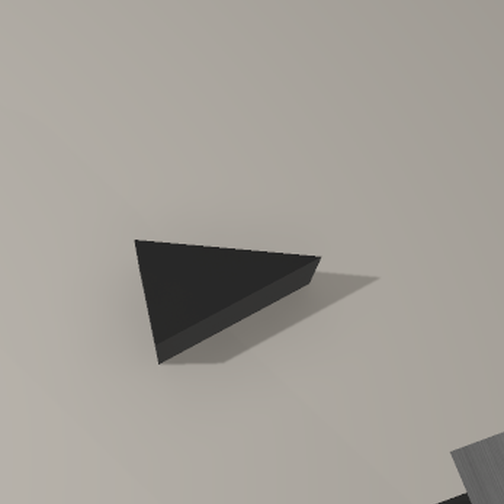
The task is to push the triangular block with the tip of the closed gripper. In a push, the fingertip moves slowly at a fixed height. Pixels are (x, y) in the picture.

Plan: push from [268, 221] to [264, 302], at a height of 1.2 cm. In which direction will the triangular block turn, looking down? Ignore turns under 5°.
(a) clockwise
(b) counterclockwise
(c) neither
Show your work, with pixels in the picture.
In the picture, it goes mostly down.
The center of mass is at [203, 293].
The push's line passes right of the center of mass.
Pushing down, right of the center of mass, turns it clockwise.
Answer: a
